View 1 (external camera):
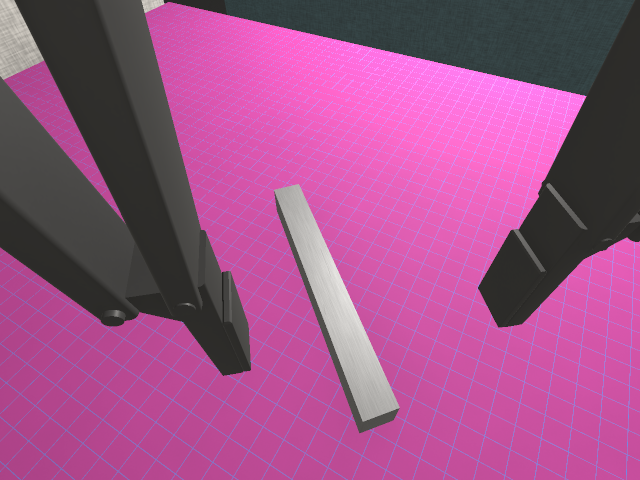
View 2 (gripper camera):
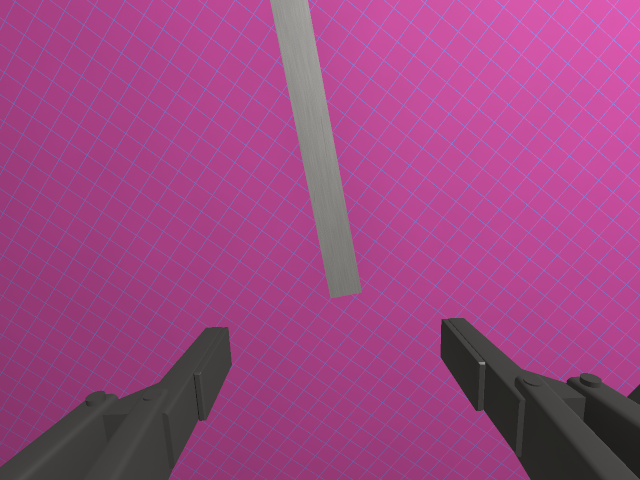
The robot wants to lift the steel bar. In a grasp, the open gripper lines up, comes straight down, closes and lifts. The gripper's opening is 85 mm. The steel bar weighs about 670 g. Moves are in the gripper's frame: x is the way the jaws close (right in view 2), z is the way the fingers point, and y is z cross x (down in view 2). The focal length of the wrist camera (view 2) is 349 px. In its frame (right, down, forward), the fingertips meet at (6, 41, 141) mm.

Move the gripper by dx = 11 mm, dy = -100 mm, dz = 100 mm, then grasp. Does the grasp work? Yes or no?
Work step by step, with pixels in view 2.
Open fingertips: (273, 123) and (407, 118)
Their height above the table: 5 mm
Way in: clear.
The fingers overlap it by 19 mm from their tips.
Width at the pads: 20 mm
Once gripped, the pads press on it head-on.
Weight: about 670 g
Center of mass: (319, 156), 22 mm horizontally from the middle of where it's gripped
The pads can hold that.
Answer: Yes

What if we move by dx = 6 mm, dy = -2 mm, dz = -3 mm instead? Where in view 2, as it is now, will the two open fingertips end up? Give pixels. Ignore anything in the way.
(243, 343) and (457, 335)

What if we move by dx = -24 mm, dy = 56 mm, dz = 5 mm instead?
(191, 458) and (380, 451)

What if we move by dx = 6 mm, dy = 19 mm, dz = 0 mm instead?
(249, 387) and (454, 380)

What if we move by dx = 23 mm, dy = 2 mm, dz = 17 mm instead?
(290, 330) and (478, 323)
